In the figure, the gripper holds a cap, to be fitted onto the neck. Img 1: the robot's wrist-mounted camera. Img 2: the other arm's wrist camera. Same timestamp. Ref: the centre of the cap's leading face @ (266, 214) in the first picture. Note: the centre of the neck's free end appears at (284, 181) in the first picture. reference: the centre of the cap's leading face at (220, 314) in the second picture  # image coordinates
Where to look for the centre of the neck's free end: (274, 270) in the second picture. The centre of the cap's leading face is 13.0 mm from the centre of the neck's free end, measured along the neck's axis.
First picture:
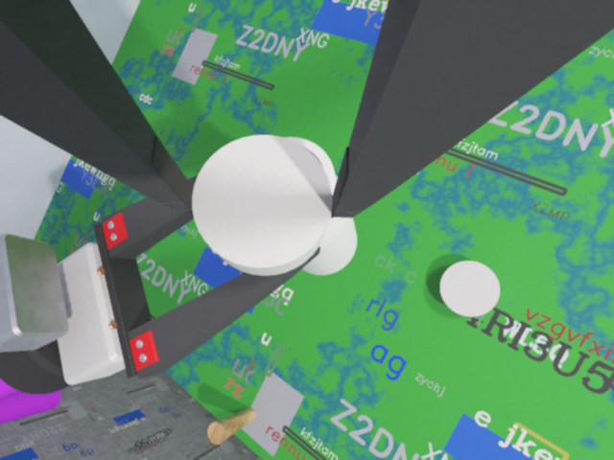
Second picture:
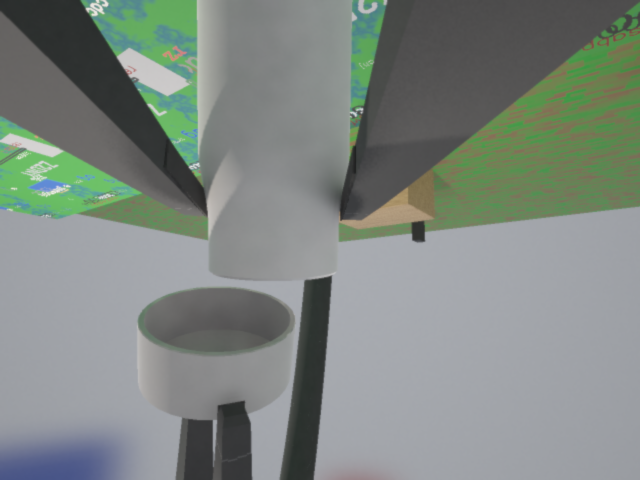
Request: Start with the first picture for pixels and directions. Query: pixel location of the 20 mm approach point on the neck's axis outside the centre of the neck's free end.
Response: (273, 162)
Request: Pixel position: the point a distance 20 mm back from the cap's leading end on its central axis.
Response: (262, 198)
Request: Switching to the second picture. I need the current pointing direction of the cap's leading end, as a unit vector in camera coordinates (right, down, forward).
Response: [0.10, -0.96, -0.26]
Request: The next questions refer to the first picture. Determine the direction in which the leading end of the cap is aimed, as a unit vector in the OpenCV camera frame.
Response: [-0.03, 0.25, 0.97]
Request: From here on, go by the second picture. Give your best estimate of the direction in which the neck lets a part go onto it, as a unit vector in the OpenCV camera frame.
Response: [0.01, -1.00, -0.07]
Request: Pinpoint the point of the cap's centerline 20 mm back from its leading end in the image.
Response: (217, 368)
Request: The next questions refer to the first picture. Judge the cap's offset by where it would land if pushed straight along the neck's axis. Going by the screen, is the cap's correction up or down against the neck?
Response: The correction is up on the screen.
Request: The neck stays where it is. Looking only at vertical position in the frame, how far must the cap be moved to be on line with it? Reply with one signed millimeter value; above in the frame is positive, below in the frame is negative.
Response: +19 mm
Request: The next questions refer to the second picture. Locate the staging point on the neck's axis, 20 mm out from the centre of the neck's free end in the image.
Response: (274, 326)
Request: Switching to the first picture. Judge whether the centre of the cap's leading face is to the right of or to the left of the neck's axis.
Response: Left
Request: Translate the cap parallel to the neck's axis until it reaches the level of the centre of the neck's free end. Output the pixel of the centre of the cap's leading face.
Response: (274, 223)
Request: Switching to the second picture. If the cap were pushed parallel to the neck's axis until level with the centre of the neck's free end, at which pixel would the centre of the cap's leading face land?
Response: (220, 275)
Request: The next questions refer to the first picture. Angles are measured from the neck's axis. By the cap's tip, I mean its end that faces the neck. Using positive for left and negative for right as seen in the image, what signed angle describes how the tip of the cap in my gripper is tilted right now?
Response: 12°
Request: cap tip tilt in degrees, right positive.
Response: -12
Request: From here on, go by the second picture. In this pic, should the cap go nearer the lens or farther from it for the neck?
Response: Farther
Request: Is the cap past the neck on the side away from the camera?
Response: No
